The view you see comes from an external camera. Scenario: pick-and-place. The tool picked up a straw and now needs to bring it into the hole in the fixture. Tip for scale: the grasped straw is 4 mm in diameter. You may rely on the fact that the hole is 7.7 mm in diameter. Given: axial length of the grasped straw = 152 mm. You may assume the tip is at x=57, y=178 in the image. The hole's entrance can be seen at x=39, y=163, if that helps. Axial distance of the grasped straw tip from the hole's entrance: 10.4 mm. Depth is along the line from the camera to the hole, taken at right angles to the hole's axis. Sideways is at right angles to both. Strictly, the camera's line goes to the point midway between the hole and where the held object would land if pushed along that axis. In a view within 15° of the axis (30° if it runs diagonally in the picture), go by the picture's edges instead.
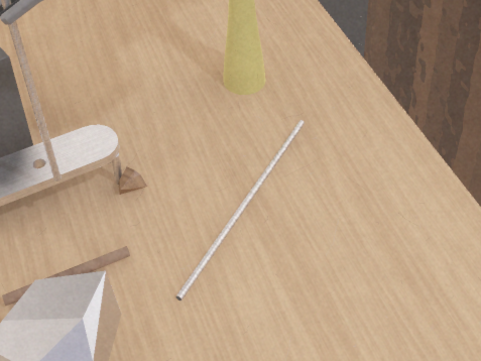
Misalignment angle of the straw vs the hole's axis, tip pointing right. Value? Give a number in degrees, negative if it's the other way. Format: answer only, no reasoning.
1
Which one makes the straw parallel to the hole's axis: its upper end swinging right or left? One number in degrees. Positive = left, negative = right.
-1
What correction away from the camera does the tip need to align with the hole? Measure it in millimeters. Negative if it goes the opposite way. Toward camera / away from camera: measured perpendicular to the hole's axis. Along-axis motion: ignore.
25.9
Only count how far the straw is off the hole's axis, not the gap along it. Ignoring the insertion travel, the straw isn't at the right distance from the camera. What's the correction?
Move it farther from the camera.
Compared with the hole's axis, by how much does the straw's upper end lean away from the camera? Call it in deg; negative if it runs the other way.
-2
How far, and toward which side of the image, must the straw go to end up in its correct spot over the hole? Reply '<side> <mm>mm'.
left 7.7mm
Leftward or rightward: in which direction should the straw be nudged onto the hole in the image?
Leftward
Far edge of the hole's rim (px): x=38, y=159
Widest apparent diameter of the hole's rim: 14 px
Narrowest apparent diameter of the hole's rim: 9 px
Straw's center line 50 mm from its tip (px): x=39, y=114
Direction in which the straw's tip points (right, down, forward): [0.02, 0.74, 0.67]
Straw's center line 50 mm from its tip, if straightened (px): x=40, y=112
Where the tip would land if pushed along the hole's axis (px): x=60, y=191
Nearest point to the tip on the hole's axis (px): x=35, y=151
